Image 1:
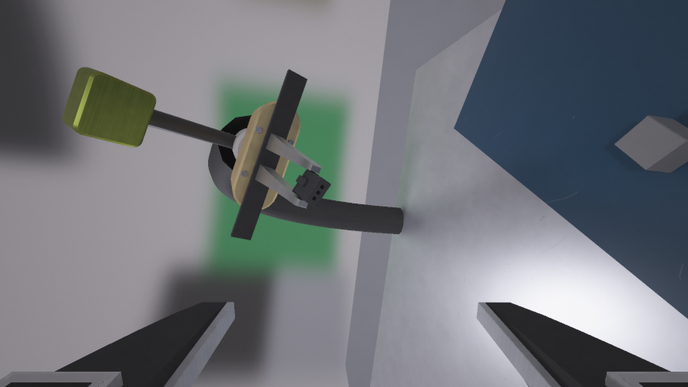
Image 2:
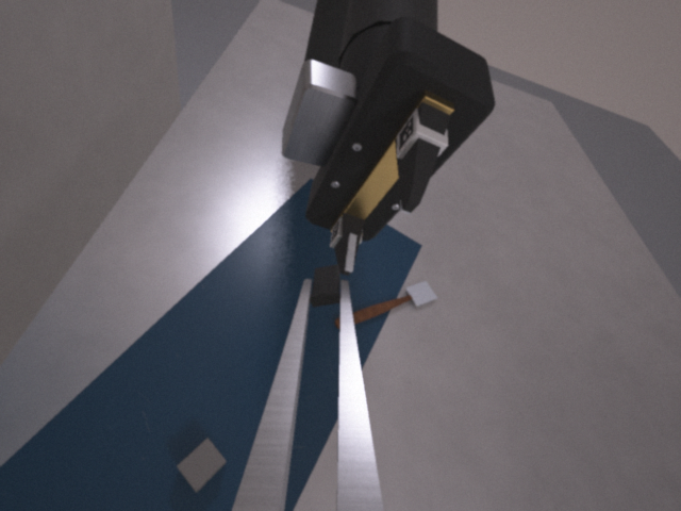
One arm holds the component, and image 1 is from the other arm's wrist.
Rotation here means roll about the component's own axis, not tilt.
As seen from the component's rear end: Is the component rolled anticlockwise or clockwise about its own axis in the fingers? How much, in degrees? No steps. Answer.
15 degrees anticlockwise
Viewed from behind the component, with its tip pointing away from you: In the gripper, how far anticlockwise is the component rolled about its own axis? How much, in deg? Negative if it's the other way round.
15
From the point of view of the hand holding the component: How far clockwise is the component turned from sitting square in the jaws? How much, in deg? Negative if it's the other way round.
-15
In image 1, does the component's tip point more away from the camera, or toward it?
Toward
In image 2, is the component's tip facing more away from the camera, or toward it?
Away
